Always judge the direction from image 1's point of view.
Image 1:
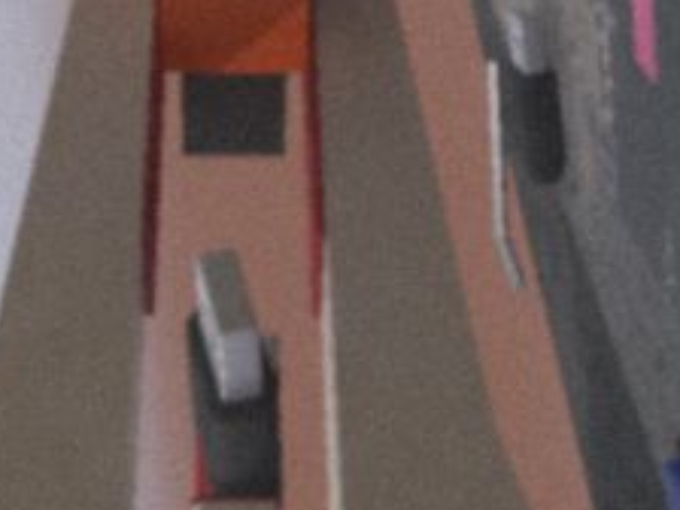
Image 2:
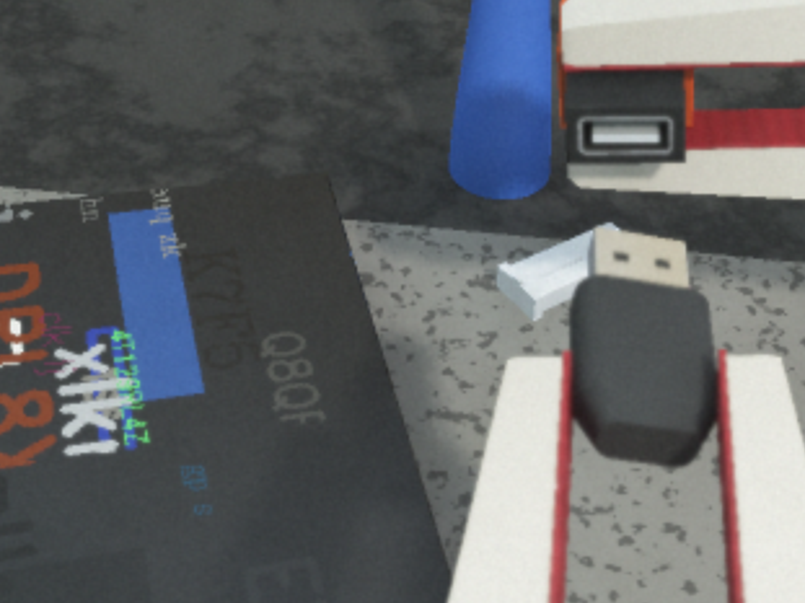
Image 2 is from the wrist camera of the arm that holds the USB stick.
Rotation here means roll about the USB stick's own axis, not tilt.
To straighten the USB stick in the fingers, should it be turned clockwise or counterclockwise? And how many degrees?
Clockwise, 14 degrees
